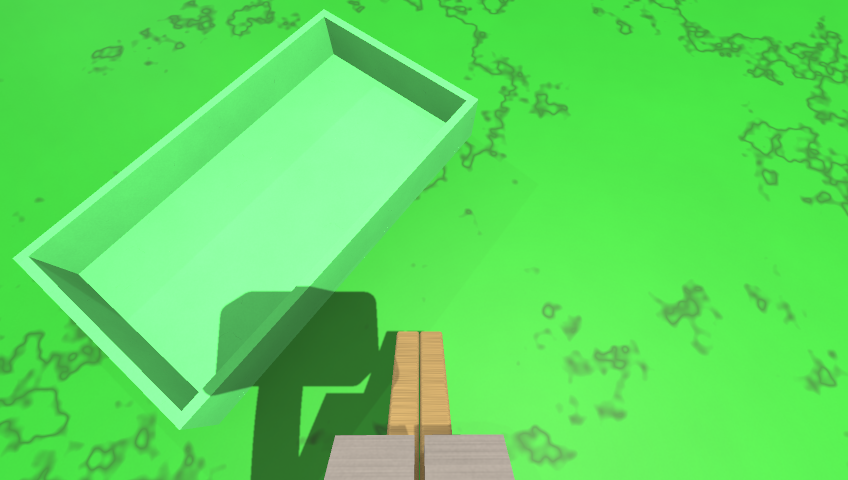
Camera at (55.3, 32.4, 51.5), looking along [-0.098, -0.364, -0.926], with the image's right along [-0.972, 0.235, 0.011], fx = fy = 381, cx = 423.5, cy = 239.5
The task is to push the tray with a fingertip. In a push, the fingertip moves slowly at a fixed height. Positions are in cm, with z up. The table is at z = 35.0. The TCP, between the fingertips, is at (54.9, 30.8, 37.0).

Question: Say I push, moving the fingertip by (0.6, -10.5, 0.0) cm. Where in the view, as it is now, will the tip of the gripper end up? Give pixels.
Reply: (356, 124)

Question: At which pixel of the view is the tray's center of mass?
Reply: (282, 192)

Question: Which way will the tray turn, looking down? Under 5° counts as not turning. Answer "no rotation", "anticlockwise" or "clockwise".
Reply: anticlockwise

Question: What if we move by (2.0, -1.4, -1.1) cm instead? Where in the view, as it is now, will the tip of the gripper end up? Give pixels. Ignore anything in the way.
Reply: (363, 324)
